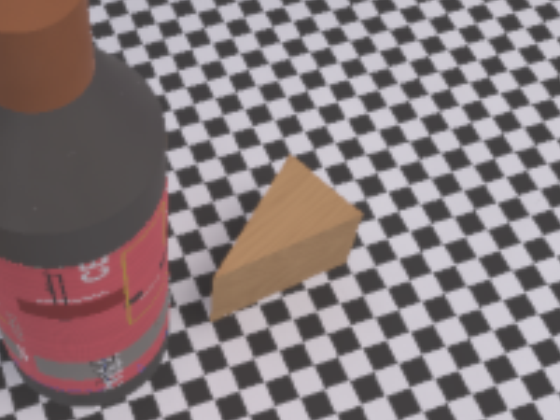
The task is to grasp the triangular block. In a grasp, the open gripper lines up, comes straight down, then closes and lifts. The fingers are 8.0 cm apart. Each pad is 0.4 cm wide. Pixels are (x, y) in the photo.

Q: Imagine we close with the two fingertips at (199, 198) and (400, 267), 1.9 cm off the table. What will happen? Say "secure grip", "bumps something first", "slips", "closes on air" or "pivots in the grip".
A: secure grip
